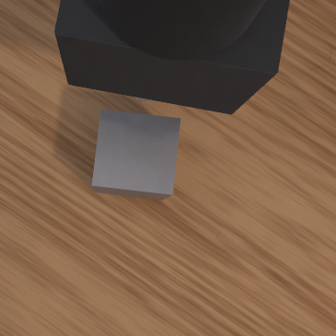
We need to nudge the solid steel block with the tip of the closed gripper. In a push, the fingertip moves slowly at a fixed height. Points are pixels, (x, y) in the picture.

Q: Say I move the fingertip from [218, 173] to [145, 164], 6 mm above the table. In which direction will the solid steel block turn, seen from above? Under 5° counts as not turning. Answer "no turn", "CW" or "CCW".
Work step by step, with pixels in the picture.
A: In the picture, it goes mostly left.
The center of mass is at [133, 158]. Projected to the push's height, it's at [132, 162].
The push's line passes through the center of mass.
Pushing left, through the center of mass, slides it with almost no turn.
Answer: no turn
